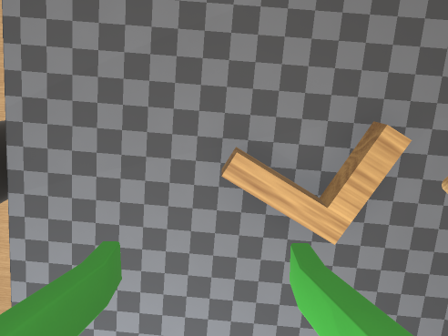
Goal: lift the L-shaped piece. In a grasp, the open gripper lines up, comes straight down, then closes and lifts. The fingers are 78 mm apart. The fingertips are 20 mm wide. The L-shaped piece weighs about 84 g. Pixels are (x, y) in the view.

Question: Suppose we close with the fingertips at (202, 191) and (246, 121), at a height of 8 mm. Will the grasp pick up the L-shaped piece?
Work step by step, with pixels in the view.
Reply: Way in: clear.
The fingers overlap it by 20 mm from their tips.
Width at the pads: 24 mm
Once gripped, the pads press on it head-on.
Weight: about 84 g
Center of mass: (316, 184), 82 mm horizontally from the middle of where it's gripped
The pads can hold that.
Answer: Yes
